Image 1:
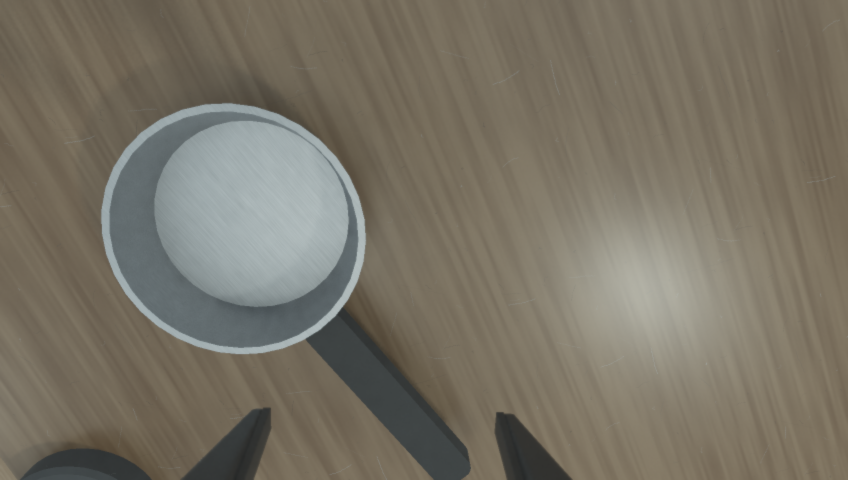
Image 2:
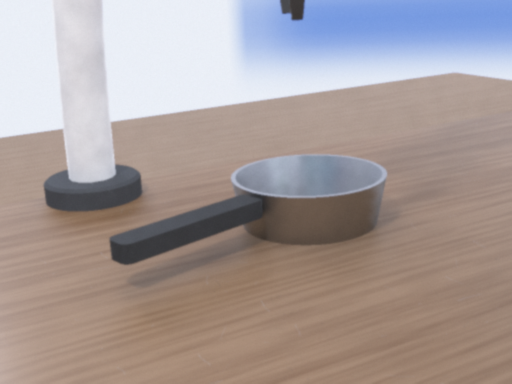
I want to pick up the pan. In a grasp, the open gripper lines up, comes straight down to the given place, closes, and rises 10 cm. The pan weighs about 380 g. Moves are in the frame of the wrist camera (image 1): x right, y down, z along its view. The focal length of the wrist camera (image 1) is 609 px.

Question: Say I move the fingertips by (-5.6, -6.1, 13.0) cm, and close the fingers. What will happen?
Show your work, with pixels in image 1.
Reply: Open fingertips: (225, 220) and (355, 225)
Their height above the table: 2.4 cm
Way in: a finger hits the pan at (356, 227).
Answer: A finger hits the pan on the way in.

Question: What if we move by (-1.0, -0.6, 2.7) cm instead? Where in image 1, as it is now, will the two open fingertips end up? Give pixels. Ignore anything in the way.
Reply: (260, 375) and (455, 379)

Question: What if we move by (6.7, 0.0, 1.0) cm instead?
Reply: (498, 408) and (705, 412)

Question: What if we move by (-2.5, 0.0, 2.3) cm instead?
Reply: (212, 397) and (412, 401)

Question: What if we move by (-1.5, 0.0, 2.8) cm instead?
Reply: (248, 393) and (442, 397)
